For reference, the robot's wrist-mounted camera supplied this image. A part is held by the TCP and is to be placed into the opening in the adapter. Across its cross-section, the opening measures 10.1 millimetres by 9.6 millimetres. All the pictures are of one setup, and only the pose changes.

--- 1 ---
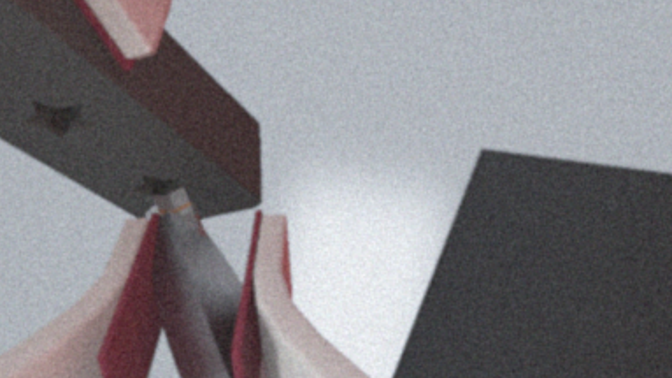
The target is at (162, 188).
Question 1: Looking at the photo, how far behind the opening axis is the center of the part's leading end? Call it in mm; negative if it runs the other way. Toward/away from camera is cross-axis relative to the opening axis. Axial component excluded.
1.4
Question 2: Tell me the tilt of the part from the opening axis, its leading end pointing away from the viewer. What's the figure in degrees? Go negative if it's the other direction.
11.9
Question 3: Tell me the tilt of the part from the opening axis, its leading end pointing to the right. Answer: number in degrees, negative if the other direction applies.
-17.6

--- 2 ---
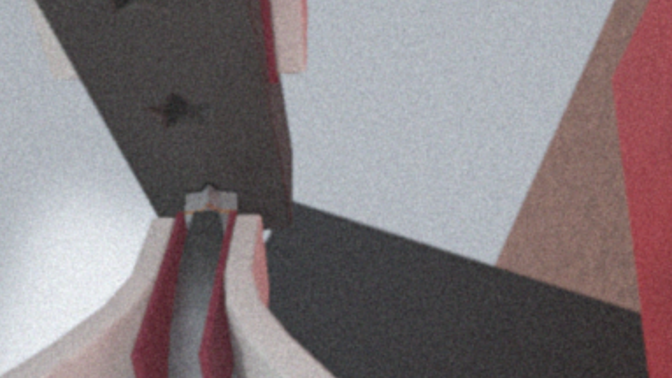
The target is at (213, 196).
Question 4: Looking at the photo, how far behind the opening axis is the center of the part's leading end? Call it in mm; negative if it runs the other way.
0.0
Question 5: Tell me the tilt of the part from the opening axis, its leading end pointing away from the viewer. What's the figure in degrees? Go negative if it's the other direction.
0.0
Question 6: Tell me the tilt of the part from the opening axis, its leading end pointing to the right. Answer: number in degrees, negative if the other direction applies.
0.0

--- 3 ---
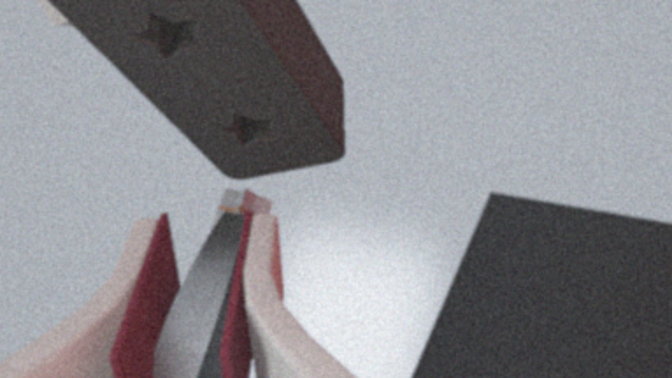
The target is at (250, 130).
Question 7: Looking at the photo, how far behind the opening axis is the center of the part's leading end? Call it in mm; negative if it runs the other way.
4.8
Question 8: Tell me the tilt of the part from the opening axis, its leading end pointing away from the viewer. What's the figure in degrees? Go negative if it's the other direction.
-9.7
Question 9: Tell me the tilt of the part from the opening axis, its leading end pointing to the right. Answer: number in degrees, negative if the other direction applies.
16.4

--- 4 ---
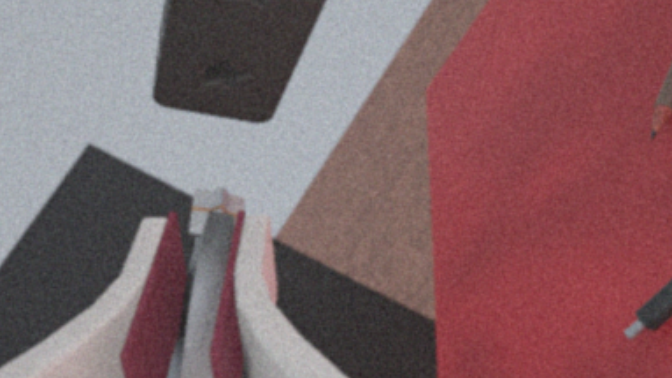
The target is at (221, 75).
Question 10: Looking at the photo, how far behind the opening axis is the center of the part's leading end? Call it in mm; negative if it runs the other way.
-3.9
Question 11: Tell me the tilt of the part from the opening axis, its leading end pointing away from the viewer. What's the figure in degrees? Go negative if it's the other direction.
-1.8
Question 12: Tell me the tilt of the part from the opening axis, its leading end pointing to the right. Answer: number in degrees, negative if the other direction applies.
2.2

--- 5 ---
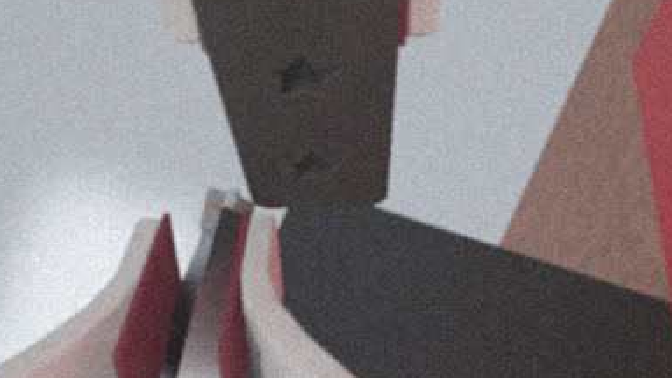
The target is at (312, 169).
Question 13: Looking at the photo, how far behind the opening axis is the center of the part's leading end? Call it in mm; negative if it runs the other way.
10.0
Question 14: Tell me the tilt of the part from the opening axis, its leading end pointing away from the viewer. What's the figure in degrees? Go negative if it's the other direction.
7.3
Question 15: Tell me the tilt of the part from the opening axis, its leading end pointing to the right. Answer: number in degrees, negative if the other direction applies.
9.2

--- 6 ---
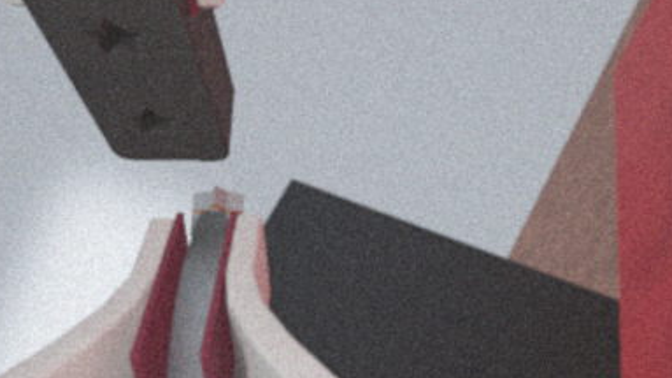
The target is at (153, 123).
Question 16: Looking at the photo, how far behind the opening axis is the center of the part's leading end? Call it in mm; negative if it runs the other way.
-14.0
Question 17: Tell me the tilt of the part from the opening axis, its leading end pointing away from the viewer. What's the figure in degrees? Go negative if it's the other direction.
-0.5
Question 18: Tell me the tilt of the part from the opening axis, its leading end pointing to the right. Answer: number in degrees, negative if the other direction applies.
-0.1

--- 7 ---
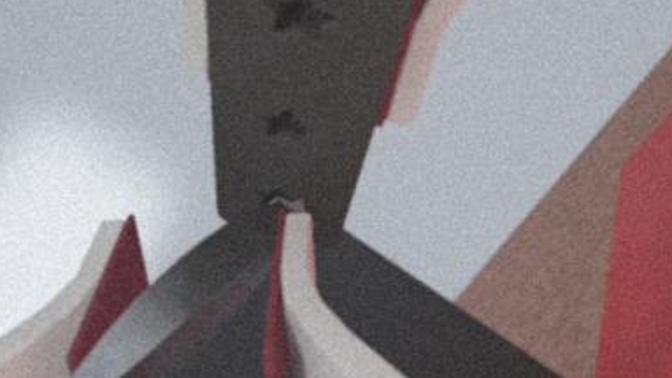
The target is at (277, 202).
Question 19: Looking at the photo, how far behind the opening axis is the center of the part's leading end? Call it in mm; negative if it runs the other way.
-1.8
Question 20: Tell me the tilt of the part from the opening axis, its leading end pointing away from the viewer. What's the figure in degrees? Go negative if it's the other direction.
27.9
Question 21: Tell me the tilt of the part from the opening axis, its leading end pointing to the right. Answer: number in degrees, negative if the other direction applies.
21.8

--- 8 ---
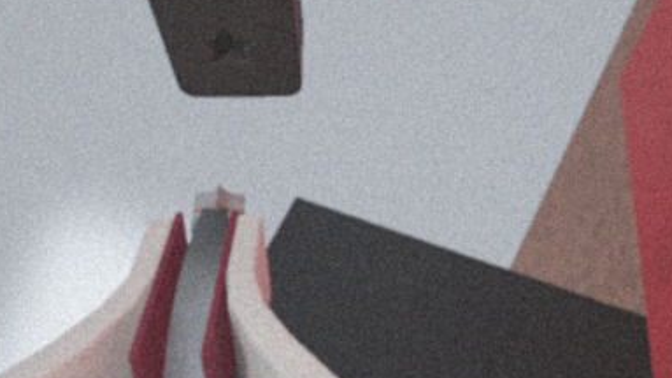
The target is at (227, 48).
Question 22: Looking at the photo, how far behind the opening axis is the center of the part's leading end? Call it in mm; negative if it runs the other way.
3.9
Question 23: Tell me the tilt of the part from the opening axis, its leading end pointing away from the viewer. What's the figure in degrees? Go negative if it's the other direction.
2.2
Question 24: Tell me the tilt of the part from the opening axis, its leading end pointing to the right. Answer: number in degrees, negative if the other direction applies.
2.5
